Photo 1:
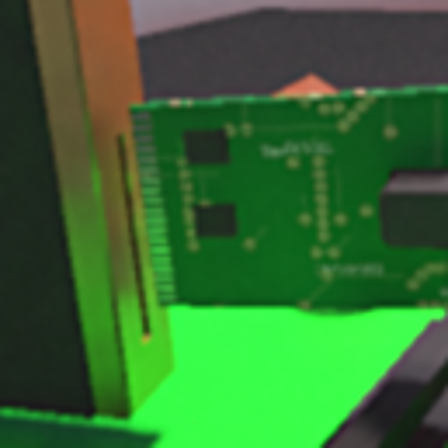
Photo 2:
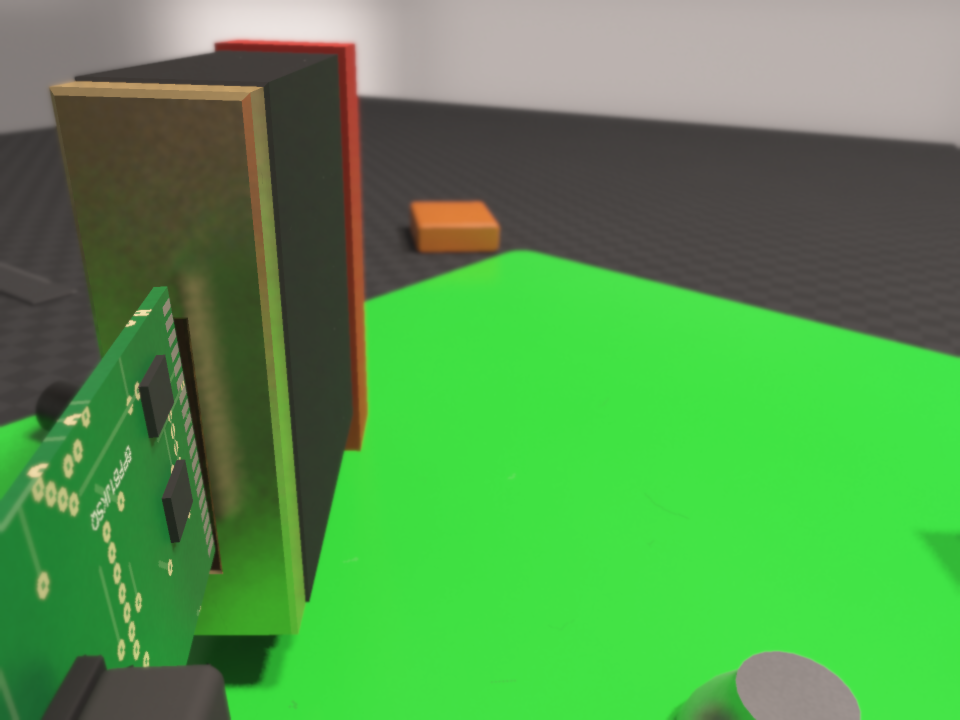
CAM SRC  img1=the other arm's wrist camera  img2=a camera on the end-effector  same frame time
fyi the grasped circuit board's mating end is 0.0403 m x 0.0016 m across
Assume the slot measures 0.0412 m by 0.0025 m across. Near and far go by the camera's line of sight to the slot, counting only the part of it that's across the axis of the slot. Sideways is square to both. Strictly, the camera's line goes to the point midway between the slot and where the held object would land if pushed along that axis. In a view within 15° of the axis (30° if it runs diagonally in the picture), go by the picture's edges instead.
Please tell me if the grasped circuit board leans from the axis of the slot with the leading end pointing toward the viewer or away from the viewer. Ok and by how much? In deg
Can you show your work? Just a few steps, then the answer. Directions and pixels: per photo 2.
If it were straight, the grasped circuit board would be seen about 35° from end-on
It's seen about 31° from end-on
Its back end leans 35 - 31 = 4° toward the viewer, so its leading end points away from the viewer
Answer: away, 4°
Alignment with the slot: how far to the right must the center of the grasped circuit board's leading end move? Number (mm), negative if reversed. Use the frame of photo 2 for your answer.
+2.7
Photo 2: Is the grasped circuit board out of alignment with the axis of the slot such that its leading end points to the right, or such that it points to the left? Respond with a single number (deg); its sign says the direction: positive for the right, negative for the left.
-5
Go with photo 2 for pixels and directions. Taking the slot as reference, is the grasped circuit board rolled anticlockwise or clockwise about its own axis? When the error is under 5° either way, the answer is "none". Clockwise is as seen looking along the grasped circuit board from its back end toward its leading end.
none
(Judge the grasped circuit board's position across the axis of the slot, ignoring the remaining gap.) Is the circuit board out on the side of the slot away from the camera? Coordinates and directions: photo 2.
No
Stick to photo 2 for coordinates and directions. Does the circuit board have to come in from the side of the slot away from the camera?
No
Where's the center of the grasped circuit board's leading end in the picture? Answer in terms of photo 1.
(144,210)
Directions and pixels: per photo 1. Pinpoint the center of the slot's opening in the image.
(134,240)
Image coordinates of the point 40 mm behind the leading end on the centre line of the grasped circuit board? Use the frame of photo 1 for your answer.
(355,206)
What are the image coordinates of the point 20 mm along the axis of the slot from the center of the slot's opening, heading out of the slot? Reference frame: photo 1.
(230,244)
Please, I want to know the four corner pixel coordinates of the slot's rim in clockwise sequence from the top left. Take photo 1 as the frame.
(117,137), (123,133), (150,334), (144,339)
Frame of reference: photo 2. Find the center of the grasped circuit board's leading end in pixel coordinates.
(187,428)
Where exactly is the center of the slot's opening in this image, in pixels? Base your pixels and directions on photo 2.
(195,456)
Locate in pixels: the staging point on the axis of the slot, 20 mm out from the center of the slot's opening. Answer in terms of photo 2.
(143,547)
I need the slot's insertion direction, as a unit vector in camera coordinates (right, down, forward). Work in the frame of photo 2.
[-0.04, -0.42, 0.91]
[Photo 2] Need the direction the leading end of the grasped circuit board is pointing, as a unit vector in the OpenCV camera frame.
[-0.15, -0.41, 0.90]
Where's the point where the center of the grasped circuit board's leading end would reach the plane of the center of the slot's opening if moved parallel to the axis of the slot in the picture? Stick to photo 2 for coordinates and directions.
(193,418)
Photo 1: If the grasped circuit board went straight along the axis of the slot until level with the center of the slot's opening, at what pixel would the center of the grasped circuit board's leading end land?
(131,209)
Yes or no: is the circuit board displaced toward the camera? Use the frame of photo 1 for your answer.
Yes
